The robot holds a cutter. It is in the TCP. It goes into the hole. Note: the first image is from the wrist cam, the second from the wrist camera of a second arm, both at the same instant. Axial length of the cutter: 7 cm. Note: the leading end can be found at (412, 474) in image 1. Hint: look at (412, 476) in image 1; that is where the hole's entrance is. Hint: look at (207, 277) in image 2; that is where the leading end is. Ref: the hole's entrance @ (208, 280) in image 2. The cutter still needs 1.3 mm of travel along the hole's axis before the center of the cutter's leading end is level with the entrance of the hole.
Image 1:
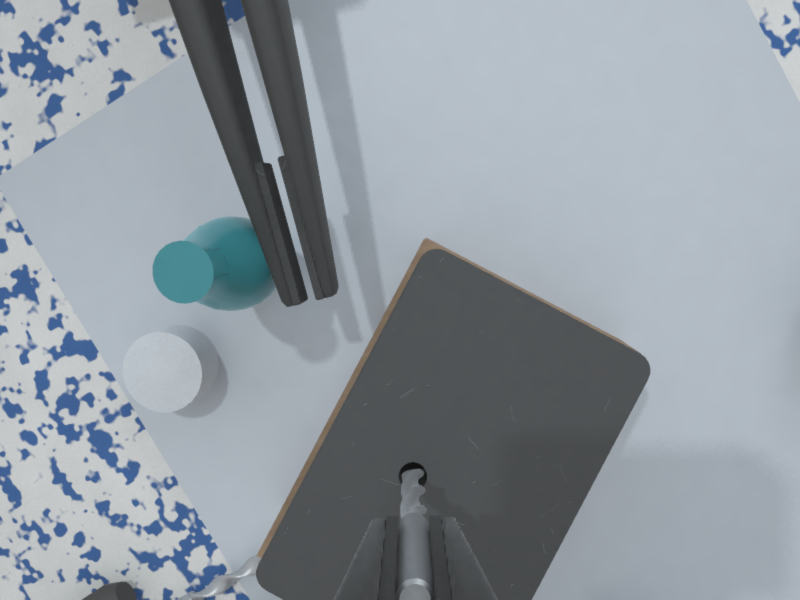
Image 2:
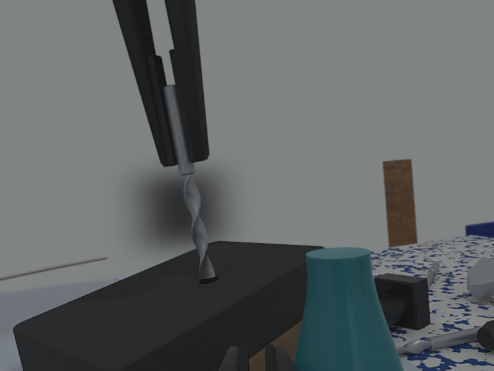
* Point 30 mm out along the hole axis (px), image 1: (413, 513)
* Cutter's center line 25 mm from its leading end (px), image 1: (413, 504)
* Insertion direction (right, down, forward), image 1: [0.01, 0.01, 1.00]
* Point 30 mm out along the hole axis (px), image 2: (193, 201)
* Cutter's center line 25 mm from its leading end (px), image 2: (194, 211)
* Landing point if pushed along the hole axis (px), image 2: (208, 280)
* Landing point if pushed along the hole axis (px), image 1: (412, 473)
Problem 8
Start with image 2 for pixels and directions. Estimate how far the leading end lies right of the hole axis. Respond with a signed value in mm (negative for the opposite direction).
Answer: -0.3
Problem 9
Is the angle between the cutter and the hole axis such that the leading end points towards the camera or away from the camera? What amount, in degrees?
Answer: 0°
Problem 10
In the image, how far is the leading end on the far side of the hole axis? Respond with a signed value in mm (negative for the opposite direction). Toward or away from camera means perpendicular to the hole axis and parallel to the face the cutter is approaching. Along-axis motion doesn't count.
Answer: -0.8
